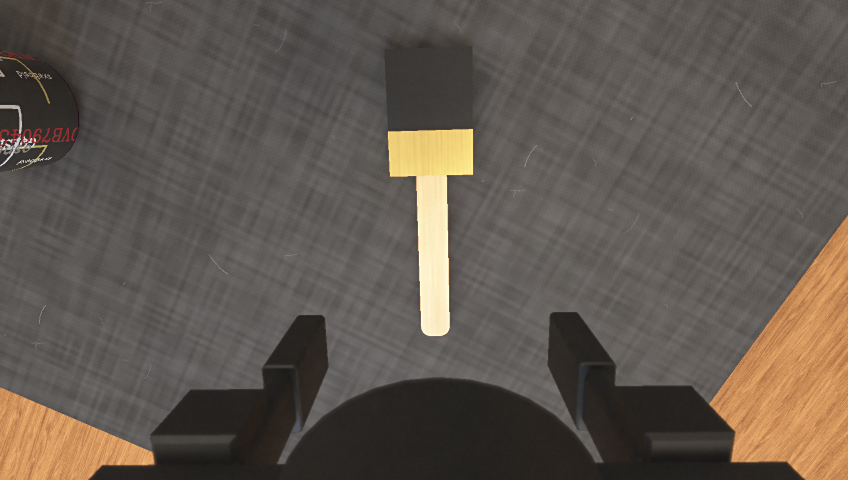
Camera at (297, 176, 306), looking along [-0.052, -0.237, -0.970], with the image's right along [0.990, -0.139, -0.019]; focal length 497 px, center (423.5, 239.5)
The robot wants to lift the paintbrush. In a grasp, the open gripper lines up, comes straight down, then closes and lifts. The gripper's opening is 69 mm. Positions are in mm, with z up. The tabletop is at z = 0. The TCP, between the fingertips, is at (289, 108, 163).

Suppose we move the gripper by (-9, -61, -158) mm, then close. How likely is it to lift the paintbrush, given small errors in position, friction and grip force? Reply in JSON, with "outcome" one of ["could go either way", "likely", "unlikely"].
{"outcome": "likely"}

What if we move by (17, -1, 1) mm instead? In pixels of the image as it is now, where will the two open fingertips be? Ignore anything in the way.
(380, 341) and (604, 339)

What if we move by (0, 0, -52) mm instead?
(353, 286) and (519, 284)

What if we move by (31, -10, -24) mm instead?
(429, 326) and (621, 324)

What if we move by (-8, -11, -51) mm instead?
(338, 314) and (503, 312)

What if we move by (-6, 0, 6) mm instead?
(303, 354) and (532, 351)

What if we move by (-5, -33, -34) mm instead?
(347, 383) and (522, 382)

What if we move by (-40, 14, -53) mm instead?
(253, 267) and (420, 265)
